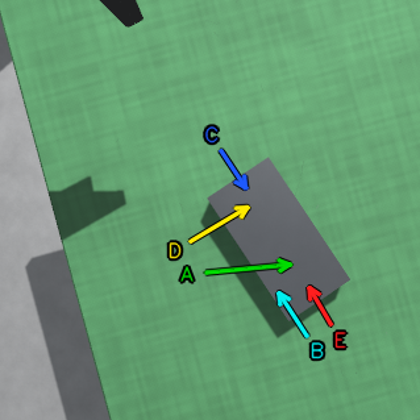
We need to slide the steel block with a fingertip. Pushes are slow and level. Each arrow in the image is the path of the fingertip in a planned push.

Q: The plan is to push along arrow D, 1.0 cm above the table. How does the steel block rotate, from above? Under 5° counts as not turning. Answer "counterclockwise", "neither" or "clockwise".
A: clockwise
